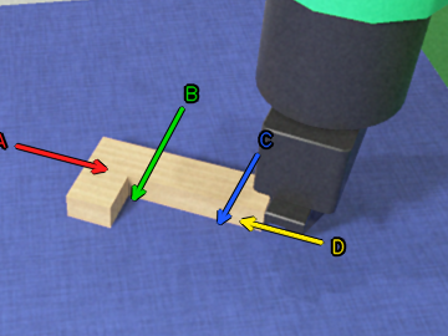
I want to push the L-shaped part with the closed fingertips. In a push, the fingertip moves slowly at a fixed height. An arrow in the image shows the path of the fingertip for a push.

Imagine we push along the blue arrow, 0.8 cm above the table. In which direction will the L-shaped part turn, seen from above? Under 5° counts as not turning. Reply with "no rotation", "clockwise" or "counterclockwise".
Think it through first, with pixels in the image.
The push goes from (257, 155) to (219, 222).
In the image, it goes mostly down.
The center of mass is at (162, 185).
The push's line passes right of the center of mass.
Pushing down, right of the center of mass, turns it clockwise.
Answer: clockwise
